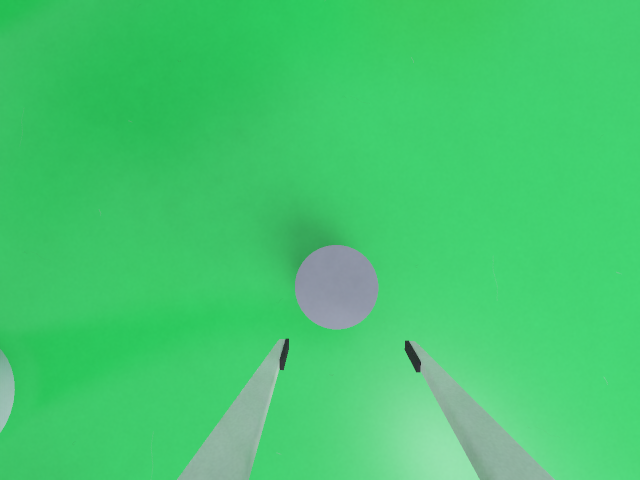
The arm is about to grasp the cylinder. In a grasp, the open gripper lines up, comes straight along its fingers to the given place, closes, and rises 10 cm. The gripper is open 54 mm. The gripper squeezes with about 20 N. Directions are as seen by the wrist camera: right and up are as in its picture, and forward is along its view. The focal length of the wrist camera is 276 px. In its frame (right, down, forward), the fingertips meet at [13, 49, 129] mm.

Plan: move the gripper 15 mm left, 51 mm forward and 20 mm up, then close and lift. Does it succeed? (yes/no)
no
